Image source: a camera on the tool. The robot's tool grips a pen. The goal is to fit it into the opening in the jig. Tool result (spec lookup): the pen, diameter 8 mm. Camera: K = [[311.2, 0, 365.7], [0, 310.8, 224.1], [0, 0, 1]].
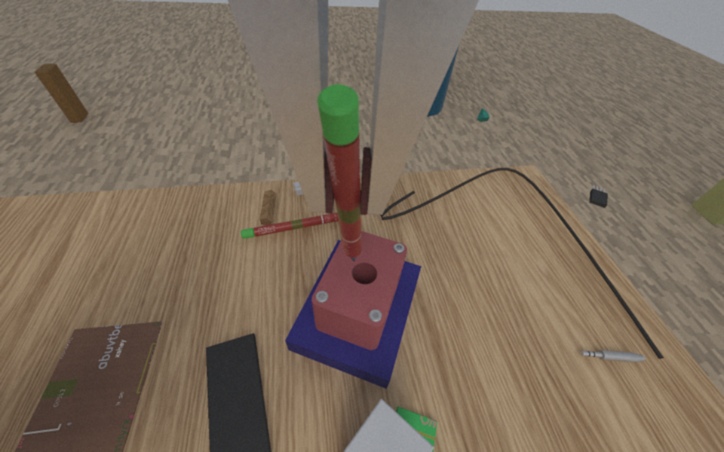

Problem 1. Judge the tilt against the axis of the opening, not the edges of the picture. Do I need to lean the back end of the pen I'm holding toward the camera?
No.
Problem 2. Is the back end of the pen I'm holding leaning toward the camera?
Yes.
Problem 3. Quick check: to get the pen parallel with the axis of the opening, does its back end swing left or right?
right
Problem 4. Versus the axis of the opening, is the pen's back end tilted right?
no
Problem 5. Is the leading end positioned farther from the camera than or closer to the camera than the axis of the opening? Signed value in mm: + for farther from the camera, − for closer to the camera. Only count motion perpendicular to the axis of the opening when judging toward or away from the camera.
-12.6
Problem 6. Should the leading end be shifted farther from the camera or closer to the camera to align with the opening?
farther
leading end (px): (353, 260)
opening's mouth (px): (364, 273)
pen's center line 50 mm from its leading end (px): (349, 219)
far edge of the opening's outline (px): (365, 262)
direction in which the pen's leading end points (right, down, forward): [-0.01, 0.40, 0.92]
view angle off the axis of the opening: 32 degrees
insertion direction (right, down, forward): [-0.06, 0.66, 0.75]
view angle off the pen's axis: 17 degrees
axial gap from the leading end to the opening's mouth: 30.7 mm
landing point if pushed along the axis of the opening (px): (352, 290)
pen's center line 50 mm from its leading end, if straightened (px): (358, 186)
